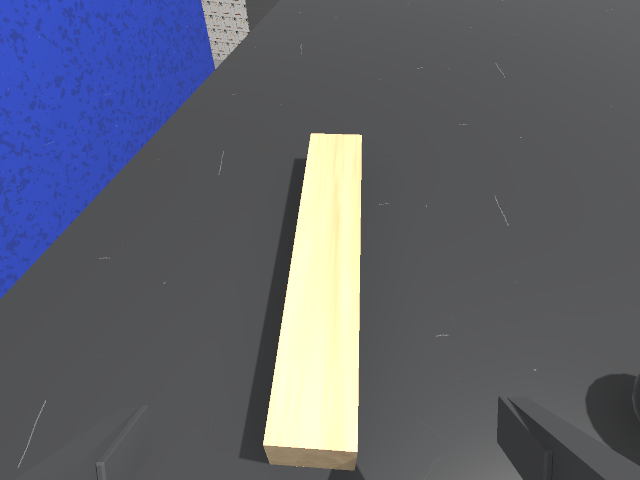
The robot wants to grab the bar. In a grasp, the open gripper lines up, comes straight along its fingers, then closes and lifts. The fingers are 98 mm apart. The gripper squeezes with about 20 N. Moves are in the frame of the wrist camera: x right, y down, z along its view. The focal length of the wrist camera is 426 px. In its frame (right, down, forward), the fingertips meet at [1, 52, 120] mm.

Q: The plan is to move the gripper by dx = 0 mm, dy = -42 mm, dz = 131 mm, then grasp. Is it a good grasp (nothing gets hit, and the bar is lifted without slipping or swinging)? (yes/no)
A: yes
